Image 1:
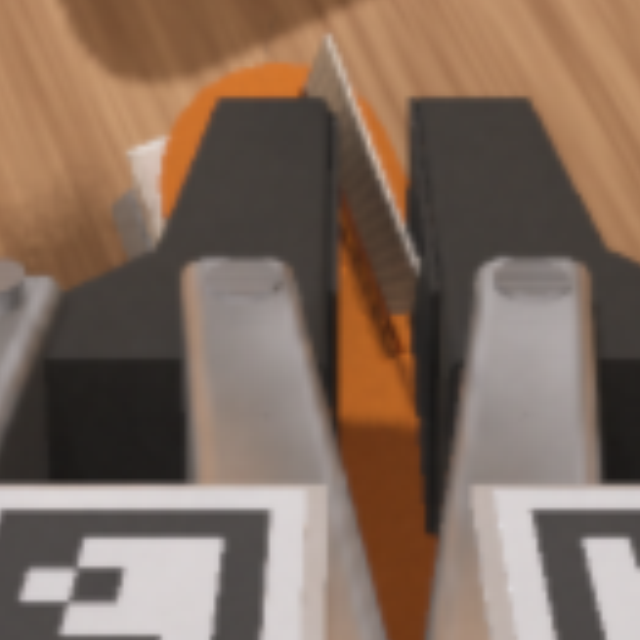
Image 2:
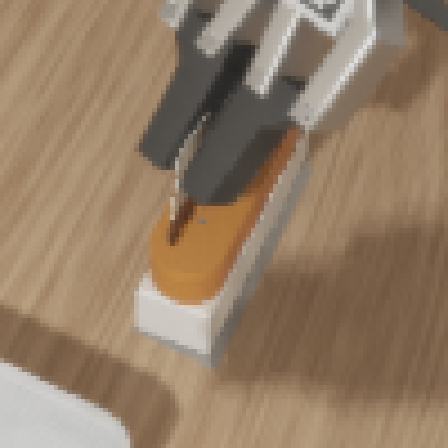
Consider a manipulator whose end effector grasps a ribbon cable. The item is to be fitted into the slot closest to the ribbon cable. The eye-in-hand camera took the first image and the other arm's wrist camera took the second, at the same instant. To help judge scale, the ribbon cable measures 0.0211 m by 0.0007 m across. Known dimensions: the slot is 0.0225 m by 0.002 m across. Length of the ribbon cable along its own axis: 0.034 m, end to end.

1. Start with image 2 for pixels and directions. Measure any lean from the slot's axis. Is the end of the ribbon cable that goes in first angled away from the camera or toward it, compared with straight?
toward
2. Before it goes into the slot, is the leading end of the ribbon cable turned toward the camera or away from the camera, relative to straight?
toward
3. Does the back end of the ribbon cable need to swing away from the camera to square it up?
No
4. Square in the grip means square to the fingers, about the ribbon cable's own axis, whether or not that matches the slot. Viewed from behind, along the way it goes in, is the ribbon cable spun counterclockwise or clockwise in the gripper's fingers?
counterclockwise
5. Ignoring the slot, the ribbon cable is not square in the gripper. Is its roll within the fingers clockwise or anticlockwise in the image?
Anticlockwise
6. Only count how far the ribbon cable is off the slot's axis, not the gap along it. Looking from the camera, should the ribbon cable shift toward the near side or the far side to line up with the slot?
Far side
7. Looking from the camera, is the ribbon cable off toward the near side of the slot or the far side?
Near side
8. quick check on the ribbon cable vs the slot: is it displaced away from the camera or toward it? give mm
toward the camera, 2.7 mm
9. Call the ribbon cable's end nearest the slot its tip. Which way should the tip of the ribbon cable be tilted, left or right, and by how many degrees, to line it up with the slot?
Right, 5.2 degrees
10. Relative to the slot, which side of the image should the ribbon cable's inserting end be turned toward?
Right
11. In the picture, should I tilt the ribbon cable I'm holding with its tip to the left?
No
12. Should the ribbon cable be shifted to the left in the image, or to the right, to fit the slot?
It should be shifted to the right.
